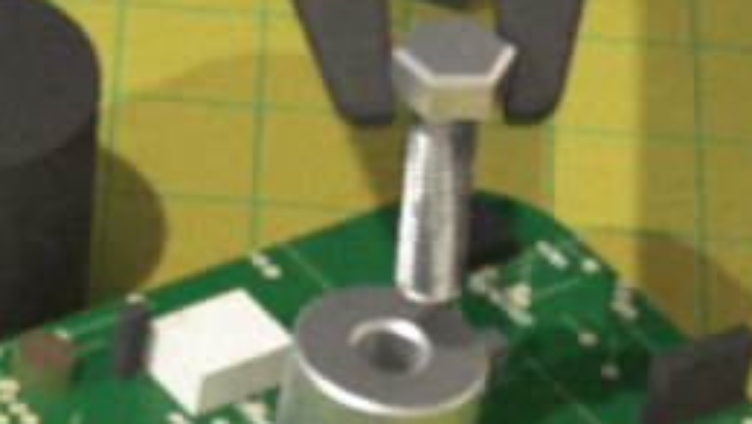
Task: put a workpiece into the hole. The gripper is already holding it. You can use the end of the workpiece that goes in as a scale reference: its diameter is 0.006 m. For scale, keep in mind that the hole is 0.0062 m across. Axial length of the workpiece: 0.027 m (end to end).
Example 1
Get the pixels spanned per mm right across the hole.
11.2

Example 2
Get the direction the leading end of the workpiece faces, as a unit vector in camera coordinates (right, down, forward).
[0.02, 0.80, 0.60]

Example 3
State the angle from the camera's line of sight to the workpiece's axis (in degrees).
50.2°

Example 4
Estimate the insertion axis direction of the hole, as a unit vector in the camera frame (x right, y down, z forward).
[-0.06, 0.80, 0.60]

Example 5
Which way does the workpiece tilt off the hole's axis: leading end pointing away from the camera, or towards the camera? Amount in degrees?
Away, 1.2°

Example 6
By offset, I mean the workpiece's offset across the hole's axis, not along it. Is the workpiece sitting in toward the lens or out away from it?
out

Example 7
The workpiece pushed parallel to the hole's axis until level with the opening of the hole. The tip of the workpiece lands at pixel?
(415, 346)

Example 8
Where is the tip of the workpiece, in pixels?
(428, 282)

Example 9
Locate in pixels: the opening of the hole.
(390, 346)

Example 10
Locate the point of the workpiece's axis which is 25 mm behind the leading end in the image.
(452, 63)

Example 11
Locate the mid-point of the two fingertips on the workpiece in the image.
(450, 119)

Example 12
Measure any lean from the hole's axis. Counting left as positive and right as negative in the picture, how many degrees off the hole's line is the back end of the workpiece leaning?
4.3°
